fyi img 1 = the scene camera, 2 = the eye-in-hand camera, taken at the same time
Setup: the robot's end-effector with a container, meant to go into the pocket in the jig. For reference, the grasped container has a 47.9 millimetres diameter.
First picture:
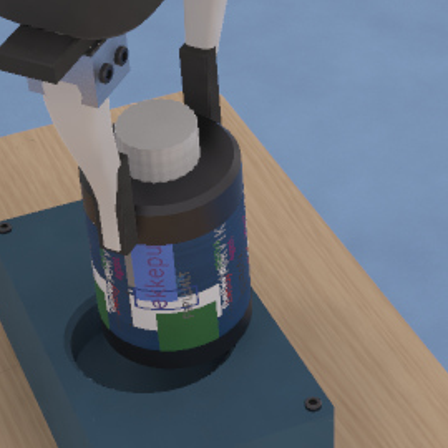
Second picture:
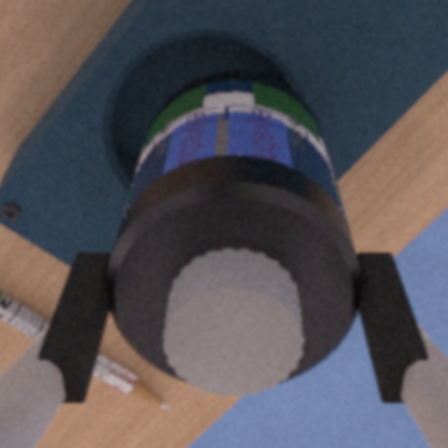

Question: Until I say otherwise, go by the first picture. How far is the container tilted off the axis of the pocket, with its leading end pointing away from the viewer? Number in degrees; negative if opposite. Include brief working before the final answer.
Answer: Leading end at (176, 316)
50 mm back along its center line: (163, 196)
If it were straight, that would be at (168, 186)
The difference has a component of 8.9 px toward the viewer
At about 1.95 px/mm, that's 8.9 / 1.95 = 4.6 mm
Its tail end leans asin(4.6 / 50) = 5° that way, so its leading end points away from the viewer
Answer: 5
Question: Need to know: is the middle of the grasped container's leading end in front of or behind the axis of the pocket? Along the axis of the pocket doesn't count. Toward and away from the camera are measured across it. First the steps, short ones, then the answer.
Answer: The first picture: leading end at (176, 316), pocket at (151, 332)
The second picture: leading end at (235, 156), pocket at (207, 134)
Let g be the gap along the axis, d the offset away from the first picture's camera, and s the offset to the right in the first picture
s ≈ 8.3 mm
In the first picture it looks 4.3 mm out along the axis: 0.76 g + 0.65 d - 0.01 s = 4.3
In the second picture it looks 6.7 mm across the axis (right is positive): 0.92 d + 0.4 s = 6.7
Solving: g = 2.6 mm, d = 3.7 mm
Answer: behind
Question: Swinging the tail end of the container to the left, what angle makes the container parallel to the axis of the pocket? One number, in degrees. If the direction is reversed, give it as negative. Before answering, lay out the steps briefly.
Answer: Leading end at (176, 316)
50 mm back along its center line: (163, 196)
If it were straight, that would be at (168, 186)
The difference has a component of 5.6 px to the left
At about 3.35 px/mm, that's 5.6 / 3.35 = 1.7 mm
Its tail end leans asin(1.7 / 50) = 2° that way, so its leading end points to the right
Answer: -2
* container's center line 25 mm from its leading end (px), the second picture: (234, 199)
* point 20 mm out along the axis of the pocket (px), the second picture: (211, 165)
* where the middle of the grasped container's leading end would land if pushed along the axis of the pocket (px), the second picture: (234, 152)
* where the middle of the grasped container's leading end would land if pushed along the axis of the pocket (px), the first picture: (177, 322)
